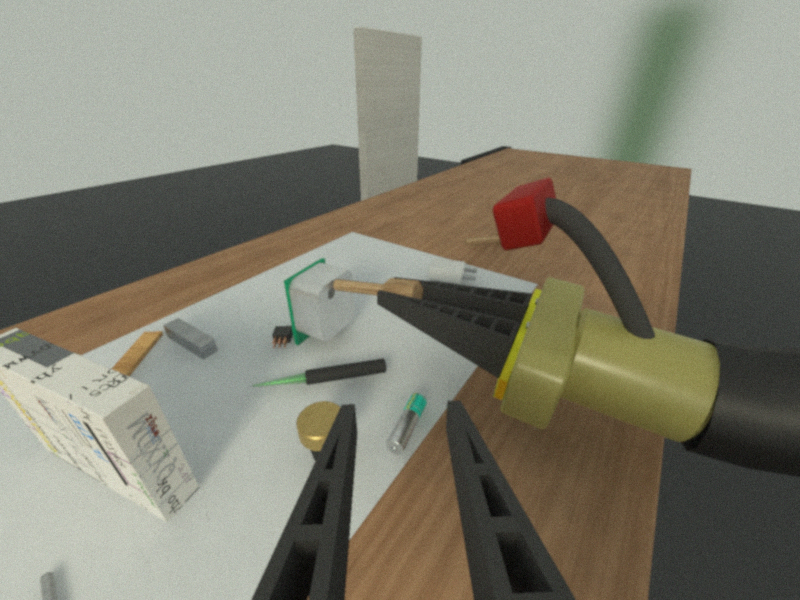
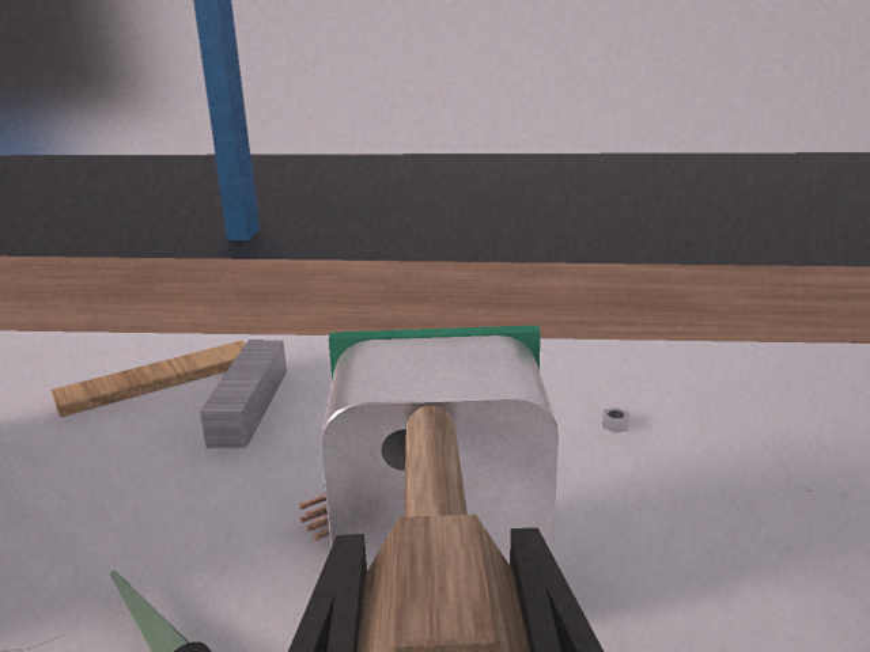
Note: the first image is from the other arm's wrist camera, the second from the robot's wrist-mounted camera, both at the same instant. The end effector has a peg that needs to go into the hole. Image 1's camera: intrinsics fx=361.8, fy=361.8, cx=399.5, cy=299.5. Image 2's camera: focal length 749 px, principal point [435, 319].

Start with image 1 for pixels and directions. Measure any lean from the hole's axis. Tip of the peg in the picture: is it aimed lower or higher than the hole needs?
lower
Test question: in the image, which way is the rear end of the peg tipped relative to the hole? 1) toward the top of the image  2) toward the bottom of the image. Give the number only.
1
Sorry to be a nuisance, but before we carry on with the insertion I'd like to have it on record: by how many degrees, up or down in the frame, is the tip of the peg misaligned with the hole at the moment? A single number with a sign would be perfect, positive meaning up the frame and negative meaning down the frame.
-7°
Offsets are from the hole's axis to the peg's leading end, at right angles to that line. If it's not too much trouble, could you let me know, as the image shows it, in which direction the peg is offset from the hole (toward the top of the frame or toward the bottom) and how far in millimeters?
Toward the top of the frame, 9.1 mm
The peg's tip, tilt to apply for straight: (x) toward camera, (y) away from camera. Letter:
x
